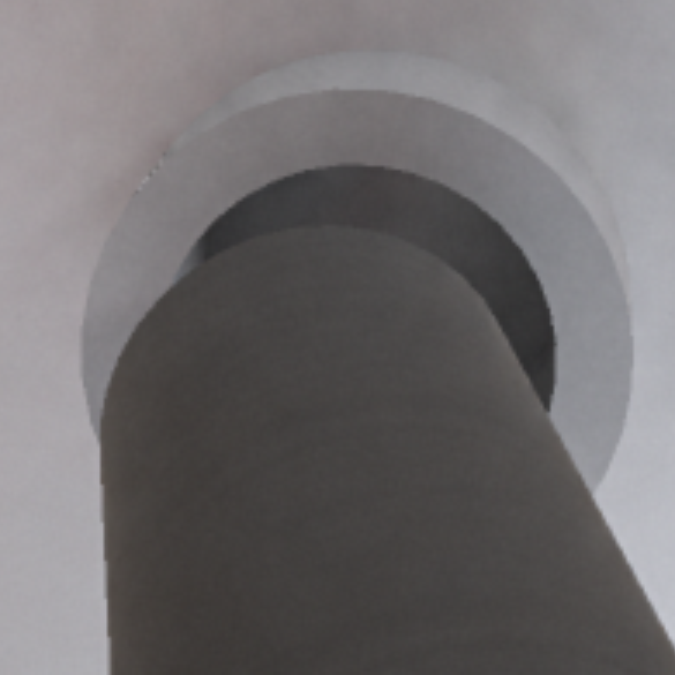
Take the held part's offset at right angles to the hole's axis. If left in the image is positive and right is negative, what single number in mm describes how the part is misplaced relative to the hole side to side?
+1 mm
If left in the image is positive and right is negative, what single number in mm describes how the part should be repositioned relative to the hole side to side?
-1 mm
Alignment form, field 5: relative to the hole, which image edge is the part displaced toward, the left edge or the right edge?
Left edge
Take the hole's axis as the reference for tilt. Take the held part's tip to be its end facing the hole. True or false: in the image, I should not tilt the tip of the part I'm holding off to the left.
True
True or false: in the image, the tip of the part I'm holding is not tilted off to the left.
False
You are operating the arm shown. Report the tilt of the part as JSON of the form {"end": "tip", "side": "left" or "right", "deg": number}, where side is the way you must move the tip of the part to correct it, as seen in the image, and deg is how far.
{"end": "tip", "side": "right", "deg": 14}
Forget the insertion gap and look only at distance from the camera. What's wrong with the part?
Too far from the camera.
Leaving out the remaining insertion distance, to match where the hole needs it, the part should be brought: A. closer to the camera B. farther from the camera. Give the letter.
A
